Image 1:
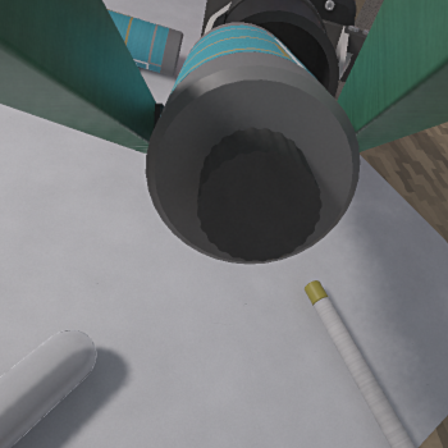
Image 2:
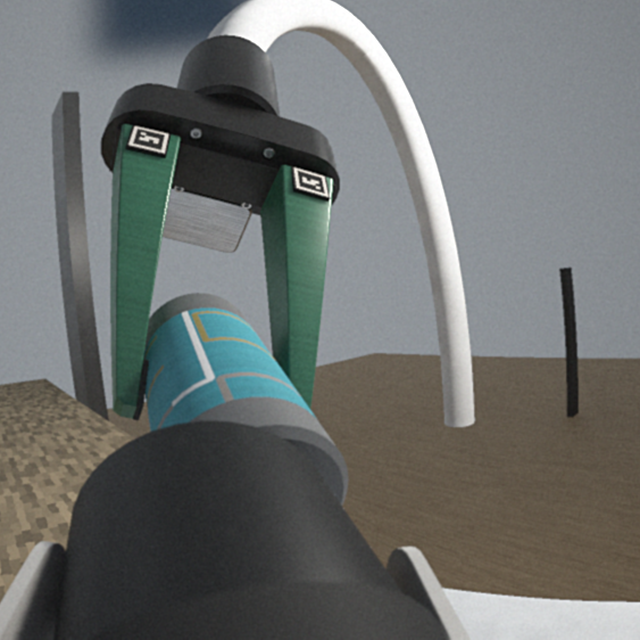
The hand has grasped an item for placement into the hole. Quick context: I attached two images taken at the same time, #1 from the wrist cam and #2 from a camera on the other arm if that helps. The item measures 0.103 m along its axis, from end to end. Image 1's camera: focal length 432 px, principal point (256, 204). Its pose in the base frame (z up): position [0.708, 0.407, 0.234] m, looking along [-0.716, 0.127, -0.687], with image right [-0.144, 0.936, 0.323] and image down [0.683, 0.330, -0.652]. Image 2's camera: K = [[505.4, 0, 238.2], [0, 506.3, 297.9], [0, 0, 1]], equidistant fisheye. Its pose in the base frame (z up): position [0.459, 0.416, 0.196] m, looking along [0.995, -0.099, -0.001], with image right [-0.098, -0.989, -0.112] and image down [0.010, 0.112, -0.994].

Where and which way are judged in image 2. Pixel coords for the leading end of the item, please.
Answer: (262, 510)
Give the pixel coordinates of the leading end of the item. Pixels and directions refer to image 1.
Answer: (238, 81)
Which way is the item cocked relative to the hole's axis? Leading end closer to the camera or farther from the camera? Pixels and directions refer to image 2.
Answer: farther
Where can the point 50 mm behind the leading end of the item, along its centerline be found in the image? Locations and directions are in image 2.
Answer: (216, 399)
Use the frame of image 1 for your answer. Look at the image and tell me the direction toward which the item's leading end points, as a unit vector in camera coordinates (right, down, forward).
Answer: [-0.07, -0.46, 0.89]
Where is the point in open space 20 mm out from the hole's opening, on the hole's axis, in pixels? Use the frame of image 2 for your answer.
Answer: (192, 486)
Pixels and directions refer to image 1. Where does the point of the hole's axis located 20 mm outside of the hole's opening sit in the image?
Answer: (275, 98)
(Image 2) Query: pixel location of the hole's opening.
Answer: (203, 538)
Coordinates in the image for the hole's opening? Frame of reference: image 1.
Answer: (274, 80)
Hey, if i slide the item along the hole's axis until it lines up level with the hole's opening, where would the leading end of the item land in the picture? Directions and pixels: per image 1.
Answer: (239, 74)
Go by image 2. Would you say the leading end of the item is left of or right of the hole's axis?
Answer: right
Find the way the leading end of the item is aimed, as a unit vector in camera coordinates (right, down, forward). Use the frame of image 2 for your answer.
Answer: [0.23, 0.31, -0.92]
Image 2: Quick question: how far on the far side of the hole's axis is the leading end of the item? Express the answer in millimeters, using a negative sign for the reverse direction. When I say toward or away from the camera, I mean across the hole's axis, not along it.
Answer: +4
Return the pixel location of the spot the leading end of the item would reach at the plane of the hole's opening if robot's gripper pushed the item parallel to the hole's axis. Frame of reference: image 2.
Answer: (273, 535)
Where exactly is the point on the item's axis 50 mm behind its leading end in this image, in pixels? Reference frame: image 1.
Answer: (245, 118)
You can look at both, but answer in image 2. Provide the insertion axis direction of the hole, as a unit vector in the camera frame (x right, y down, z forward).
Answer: [0.19, 0.18, -0.96]
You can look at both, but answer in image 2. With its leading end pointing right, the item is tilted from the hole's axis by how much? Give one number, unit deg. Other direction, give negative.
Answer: +1
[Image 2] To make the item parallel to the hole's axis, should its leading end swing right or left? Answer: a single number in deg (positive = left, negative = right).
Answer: +1
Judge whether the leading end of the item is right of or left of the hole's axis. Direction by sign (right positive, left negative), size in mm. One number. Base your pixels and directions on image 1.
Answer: -14
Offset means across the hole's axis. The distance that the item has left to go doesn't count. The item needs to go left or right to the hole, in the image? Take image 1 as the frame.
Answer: Right
